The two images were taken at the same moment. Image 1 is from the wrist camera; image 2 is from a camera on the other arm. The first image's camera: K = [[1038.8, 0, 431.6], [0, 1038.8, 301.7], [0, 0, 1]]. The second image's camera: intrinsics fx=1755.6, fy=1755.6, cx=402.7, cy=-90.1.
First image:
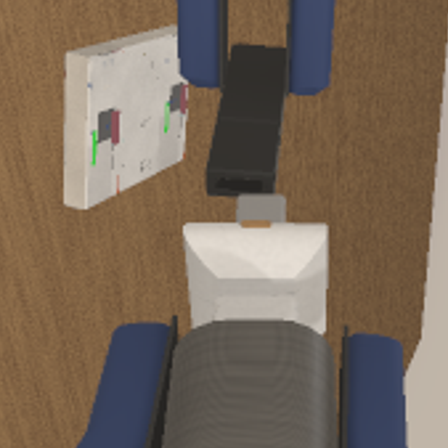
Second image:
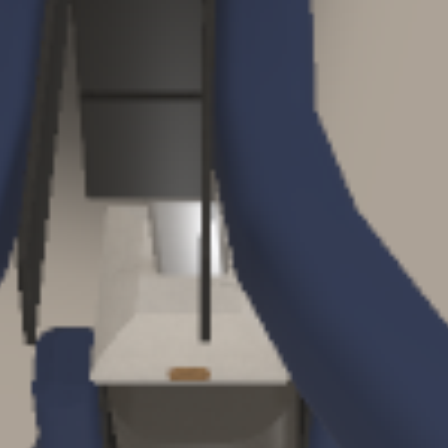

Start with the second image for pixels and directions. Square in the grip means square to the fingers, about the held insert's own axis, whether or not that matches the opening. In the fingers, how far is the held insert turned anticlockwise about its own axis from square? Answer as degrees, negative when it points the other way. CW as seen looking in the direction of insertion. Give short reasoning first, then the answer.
Across its tip, its midline runs from [146, 193] to [224, 194]
Square in the fingers, that would run from [145, 194] to [224, 192]
So it's rolled about 2° anticlockwise
Answer: 2
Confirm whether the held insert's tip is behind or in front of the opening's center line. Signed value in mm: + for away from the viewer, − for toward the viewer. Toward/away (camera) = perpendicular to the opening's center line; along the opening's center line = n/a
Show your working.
The second image: tip at [185, 193], opening at [146, 178]
The first image: tip at [261, 199], opening at [240, 185]
Let g be the gap along the axis, d the offset away from the second image's camera, and s the offset to the right in the second image
s ≈ 3.2 mm
In the second image it looks 1.5 mm out along the axis: 0.57 g - 0.82 d + 0.02 s = 1.5
In the first image it looks 1.4 mm out along the axis: 0.56 g + 0.83 d - 0.07 s = 1.4
Solving: g = 2.7 mm, d = 0.1 mm
Answer: 0.1
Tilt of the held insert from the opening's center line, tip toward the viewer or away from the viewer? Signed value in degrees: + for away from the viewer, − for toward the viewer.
-3
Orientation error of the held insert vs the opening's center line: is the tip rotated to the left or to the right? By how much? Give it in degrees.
3° left
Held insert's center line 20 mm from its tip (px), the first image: [257, 293]
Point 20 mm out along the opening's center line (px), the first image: [226, 271]
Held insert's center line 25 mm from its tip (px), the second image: [198, 329]
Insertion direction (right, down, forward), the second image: [0.09, -0.68, -0.73]
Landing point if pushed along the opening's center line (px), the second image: [185, 175]
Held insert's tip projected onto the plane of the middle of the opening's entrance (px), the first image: [262, 188]
